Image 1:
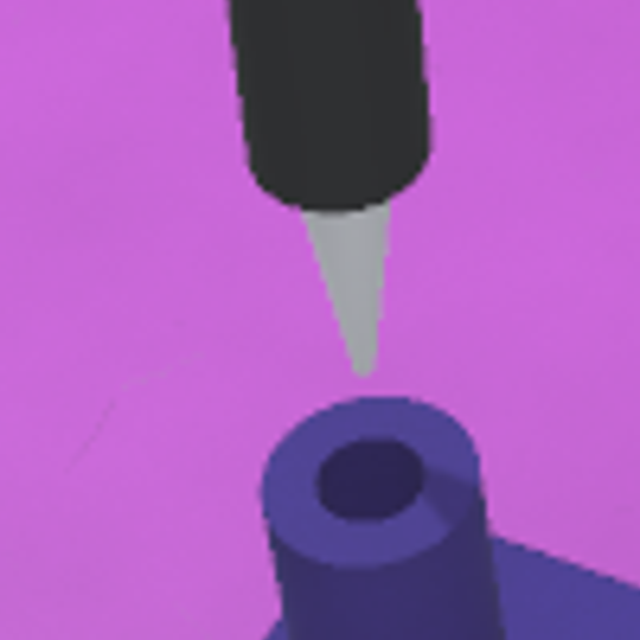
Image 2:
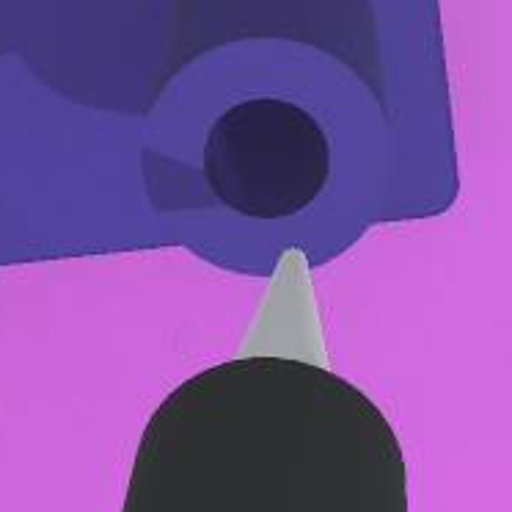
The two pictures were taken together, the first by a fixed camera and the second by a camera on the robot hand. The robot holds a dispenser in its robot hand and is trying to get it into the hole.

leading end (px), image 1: (364, 368)
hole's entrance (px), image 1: (370, 479)
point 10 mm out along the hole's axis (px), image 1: (359, 415)
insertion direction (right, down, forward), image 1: [0.04, 0.76, 0.65]
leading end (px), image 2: (293, 260)
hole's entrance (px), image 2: (266, 158)
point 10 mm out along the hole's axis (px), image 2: (263, 203)
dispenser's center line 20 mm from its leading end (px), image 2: (280, 383)
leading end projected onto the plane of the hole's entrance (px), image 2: (294, 205)
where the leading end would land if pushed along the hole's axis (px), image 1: (376, 441)
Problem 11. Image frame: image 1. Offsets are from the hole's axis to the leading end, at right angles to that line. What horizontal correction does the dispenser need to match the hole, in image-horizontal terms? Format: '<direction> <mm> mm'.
left 1.3 mm
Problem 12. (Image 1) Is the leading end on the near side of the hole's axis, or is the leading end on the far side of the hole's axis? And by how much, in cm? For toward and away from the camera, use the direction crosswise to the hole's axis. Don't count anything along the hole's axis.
0.49 cm to the far side
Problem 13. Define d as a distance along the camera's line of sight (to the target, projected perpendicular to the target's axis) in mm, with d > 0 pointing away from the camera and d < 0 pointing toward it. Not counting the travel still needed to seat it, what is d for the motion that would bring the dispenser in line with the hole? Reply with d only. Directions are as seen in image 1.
-4.9
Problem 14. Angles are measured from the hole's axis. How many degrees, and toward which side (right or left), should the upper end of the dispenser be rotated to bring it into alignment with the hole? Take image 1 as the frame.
2° to the left
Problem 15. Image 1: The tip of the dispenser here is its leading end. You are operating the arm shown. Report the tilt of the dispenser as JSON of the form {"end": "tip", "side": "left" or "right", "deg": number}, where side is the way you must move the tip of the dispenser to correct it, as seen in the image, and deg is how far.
{"end": "tip", "side": "right", "deg": 2}
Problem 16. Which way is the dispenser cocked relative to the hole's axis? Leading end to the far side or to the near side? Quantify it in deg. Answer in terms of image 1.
1 deg to the far side
